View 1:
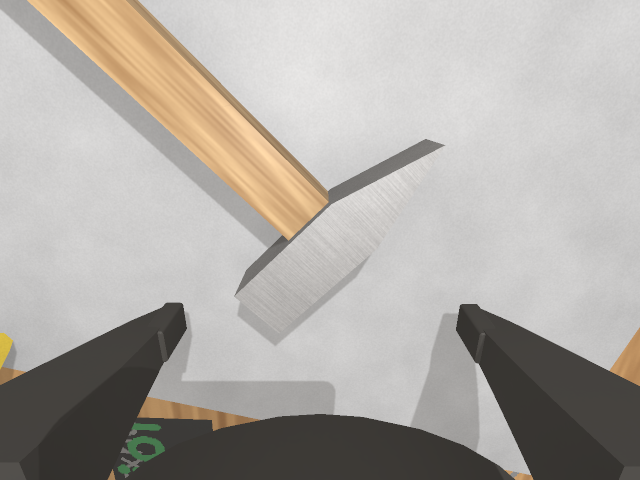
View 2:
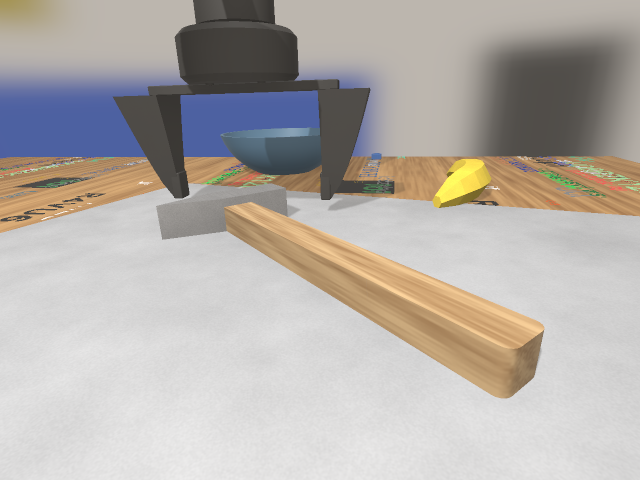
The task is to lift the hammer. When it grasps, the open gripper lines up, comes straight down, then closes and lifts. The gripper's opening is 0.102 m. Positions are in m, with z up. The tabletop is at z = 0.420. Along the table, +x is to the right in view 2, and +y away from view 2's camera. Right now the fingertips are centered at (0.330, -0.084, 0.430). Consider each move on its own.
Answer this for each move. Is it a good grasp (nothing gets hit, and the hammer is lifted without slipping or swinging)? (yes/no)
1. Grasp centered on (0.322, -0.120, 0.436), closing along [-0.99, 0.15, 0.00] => yes
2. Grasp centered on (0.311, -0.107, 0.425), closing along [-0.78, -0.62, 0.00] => no
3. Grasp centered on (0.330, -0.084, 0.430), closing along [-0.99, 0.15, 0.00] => no
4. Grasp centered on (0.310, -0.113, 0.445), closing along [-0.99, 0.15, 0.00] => no
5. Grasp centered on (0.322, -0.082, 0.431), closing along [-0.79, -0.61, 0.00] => no
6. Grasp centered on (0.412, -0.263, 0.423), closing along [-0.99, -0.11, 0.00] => no
